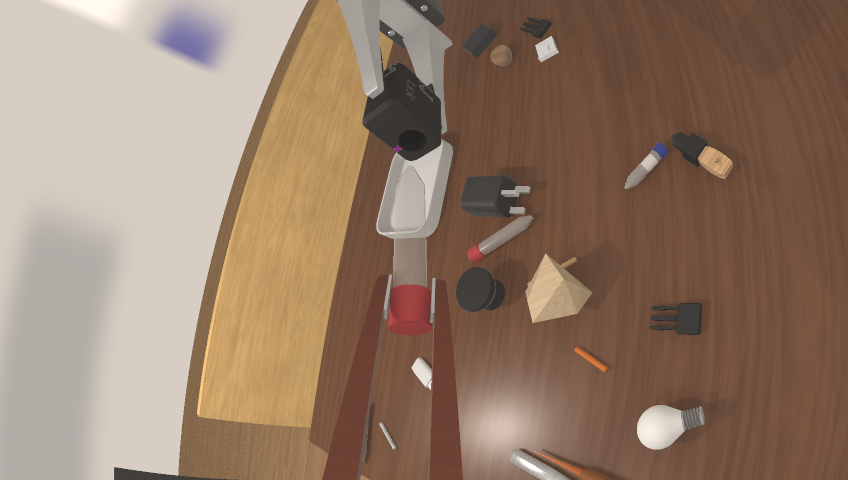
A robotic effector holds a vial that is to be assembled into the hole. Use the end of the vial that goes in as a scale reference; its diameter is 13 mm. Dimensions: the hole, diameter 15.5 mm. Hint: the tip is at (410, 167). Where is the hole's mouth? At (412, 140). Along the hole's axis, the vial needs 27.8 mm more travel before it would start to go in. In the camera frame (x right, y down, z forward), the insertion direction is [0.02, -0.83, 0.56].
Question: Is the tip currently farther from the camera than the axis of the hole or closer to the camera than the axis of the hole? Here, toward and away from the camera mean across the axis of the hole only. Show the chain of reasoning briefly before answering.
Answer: Tip at (410, 167), hole at (412, 140)
Gap along the axis ≈ 27.8 mm
Pushed straight in, it lands at (413, 129)
Its miss has a component of 11.7 px closer to the camera
Scale that way ≈ 1.44 px/mm
Offset = 11.7 / 1.44 = 8.1 mm
Answer: closer

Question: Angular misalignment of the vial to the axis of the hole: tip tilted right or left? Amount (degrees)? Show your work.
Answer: Tip at (410, 167)
50 mm back along its center line: (410, 262)
If it were straight, that would be at (404, 260)
The difference has a component of 5.4 px right
At about 2.57 px/mm, that's 5.4 / 2.57 = 2.1 mm
Its back end leans asin(2.1 / 50) = 2° that way, so its tip points left
Answer: left, 2°

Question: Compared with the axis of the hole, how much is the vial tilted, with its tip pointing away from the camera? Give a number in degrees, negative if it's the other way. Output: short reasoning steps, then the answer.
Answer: If it were straight, the vial would be seen about 46° from end-on
It's seen about 47° from end-on
Its back end leans 47 - 46 = 1° farther from the camera, so its tip points closer to the camera
Answer: -1
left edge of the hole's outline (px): (397, 140)
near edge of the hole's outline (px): (413, 129)
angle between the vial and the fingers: 22°
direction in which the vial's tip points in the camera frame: [-0.02, -0.84, 0.54]
